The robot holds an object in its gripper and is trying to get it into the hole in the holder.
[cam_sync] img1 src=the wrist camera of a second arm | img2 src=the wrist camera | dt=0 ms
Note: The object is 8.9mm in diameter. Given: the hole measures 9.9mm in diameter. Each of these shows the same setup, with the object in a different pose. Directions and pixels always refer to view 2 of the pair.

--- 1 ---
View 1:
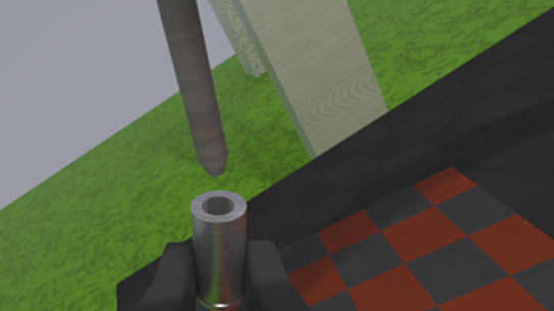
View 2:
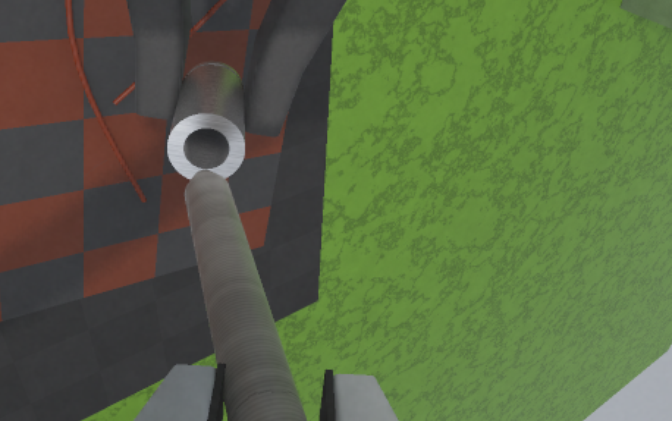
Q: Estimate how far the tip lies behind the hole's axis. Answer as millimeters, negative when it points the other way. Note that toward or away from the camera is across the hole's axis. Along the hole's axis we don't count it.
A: +2.0
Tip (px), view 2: (204, 179)
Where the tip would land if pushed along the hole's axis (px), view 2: (206, 156)
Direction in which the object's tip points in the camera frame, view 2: [-0.30, -0.40, 0.87]

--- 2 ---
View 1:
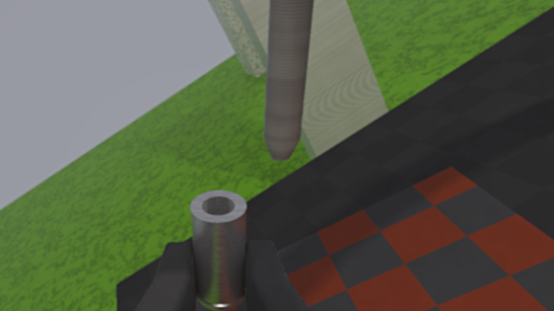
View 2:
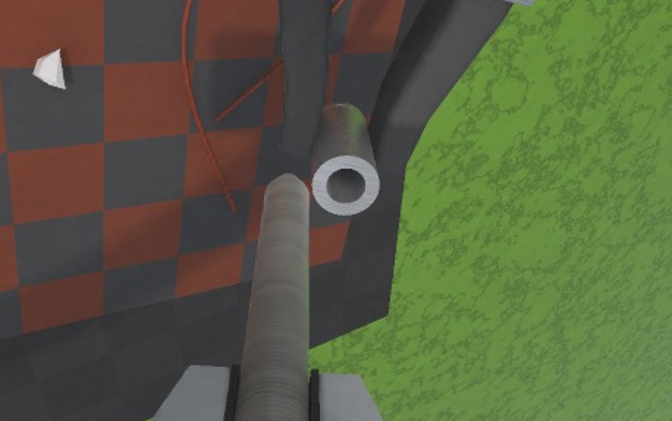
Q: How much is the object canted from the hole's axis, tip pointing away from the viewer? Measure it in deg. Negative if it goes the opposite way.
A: 0.0
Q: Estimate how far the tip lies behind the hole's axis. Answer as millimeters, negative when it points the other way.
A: -12.5
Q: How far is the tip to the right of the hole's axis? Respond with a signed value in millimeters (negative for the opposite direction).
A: -13.2
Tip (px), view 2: (287, 183)
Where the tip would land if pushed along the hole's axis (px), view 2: (290, 142)
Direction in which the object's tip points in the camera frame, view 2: [-0.02, -0.38, 0.92]

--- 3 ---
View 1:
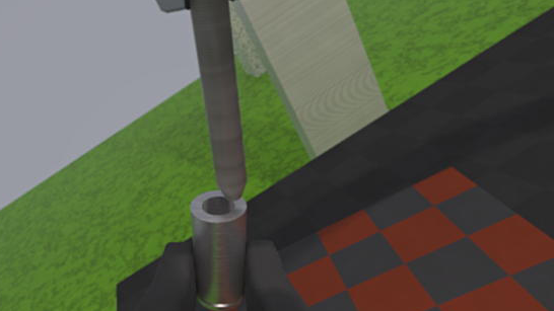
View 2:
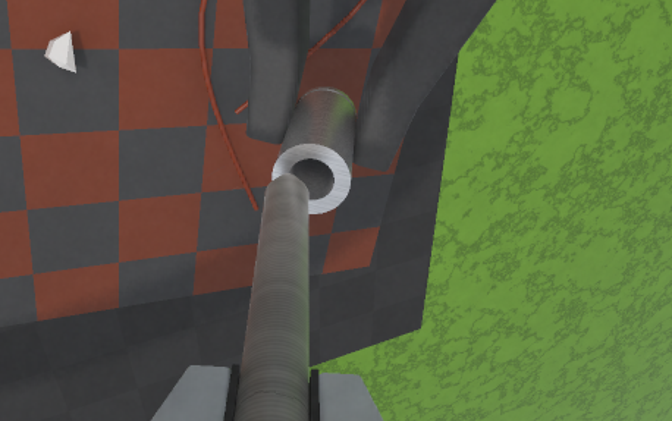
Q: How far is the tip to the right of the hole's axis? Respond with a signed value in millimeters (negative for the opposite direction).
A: -4.6
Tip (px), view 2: (287, 183)
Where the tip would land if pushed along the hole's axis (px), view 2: (289, 177)
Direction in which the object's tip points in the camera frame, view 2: [-0.02, -0.38, 0.92]

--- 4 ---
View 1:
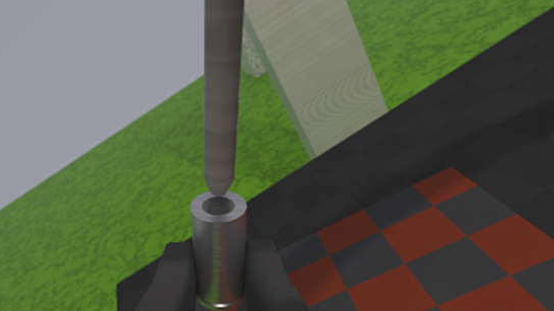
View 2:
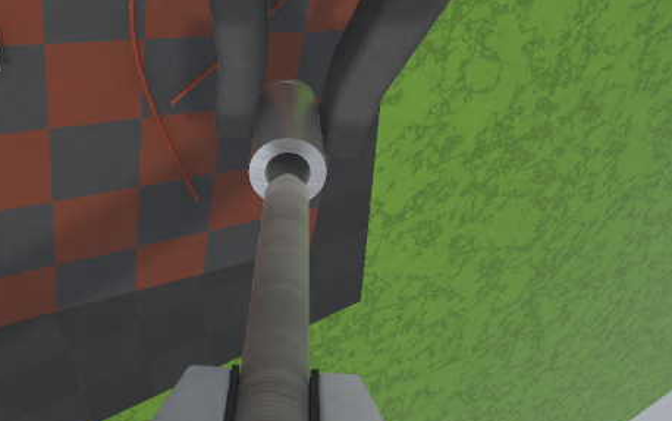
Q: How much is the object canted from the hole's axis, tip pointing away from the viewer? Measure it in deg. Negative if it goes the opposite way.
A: +1.6
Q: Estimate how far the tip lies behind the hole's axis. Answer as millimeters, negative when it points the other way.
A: -0.4
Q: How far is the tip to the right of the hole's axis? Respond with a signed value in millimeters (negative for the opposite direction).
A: -0.1
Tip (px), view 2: (287, 183)
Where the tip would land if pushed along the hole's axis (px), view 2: (287, 171)
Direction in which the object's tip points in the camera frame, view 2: [-0.02, -0.38, 0.92]

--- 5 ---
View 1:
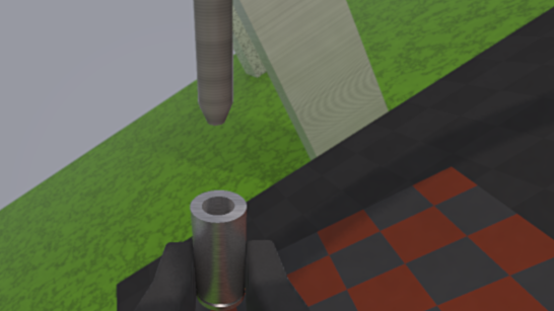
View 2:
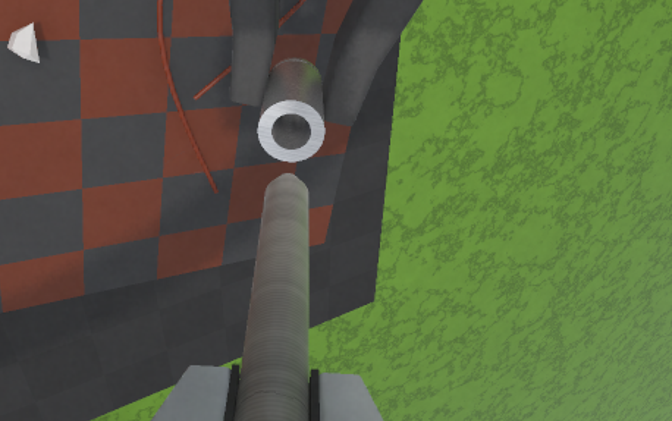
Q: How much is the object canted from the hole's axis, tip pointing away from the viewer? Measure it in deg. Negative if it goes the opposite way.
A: 0.0
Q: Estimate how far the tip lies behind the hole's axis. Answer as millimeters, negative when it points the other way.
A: 0.0
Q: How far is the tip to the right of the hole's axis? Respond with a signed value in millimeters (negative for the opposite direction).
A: 0.0
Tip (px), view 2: (287, 183)
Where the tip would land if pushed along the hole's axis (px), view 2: (291, 131)
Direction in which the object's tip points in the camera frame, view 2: [-0.02, -0.38, 0.92]

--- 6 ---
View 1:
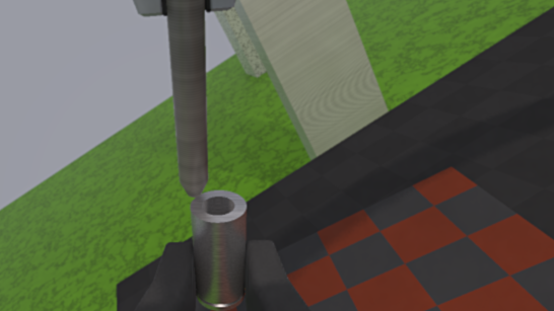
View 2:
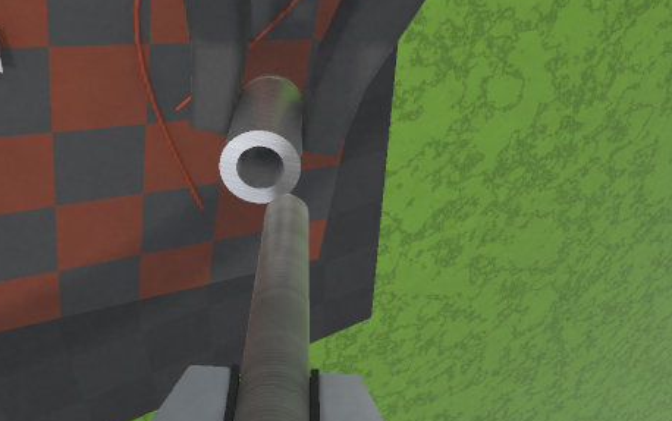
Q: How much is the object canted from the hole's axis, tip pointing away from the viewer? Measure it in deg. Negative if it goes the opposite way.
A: +5.2
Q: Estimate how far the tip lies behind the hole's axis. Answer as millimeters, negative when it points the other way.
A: +7.6
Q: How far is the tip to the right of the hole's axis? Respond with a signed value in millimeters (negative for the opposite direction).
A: +6.6
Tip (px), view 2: (287, 203)
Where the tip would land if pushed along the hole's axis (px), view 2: (287, 202)
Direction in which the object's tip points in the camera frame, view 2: [-0.02, -0.29, 0.96]
